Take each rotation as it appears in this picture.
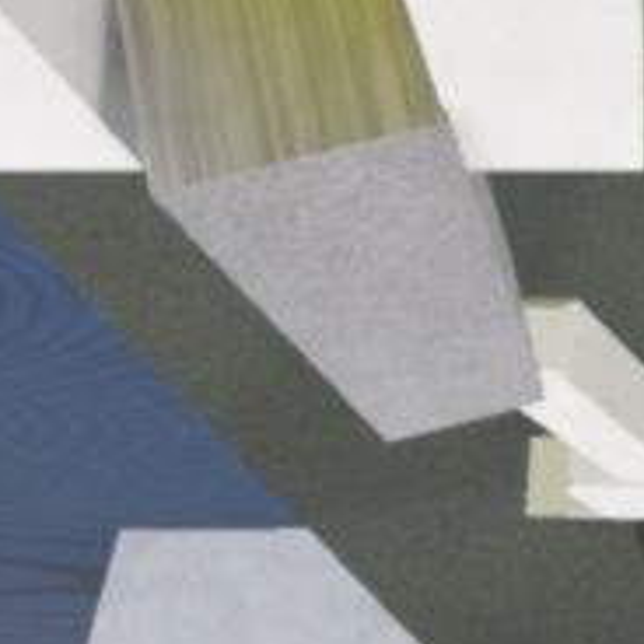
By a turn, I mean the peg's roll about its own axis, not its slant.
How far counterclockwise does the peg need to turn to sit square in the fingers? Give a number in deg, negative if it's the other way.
-15
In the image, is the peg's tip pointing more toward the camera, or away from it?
Away
